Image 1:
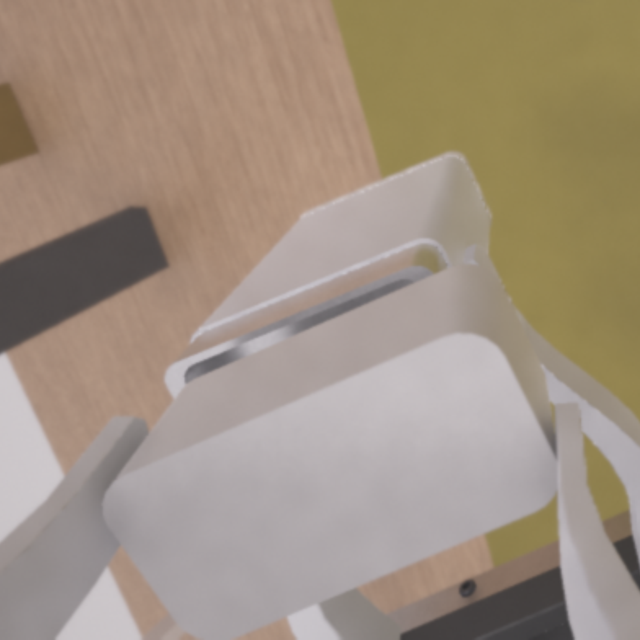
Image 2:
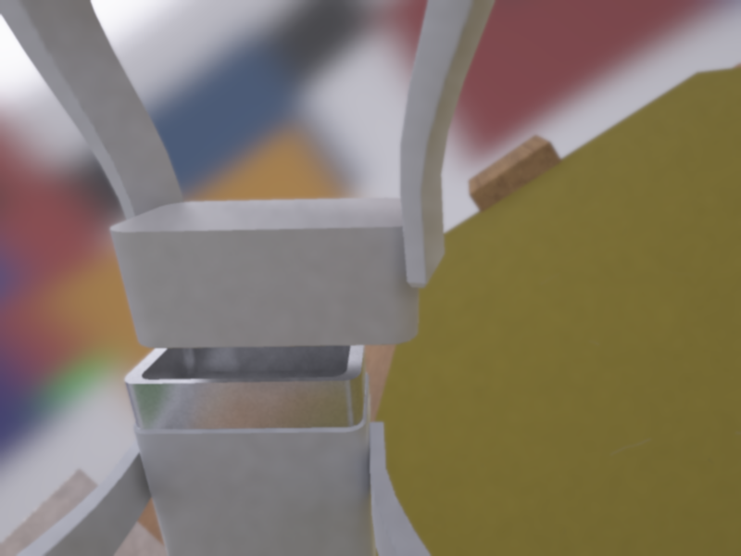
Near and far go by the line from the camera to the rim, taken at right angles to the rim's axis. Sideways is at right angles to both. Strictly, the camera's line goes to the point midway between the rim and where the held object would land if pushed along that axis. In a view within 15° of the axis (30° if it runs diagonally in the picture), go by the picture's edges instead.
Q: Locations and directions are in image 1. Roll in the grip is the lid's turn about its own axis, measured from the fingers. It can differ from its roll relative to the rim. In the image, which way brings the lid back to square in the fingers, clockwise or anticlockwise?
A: clockwise

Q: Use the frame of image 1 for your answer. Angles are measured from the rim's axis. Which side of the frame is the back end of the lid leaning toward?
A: Right

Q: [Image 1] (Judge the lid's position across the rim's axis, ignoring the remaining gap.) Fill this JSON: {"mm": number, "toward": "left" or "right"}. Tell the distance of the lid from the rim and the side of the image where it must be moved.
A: {"mm": 8.5, "toward": "left"}

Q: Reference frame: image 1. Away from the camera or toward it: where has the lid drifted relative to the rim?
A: Toward it

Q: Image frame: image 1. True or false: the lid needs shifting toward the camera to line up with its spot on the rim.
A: False

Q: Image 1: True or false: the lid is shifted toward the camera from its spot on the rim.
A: True
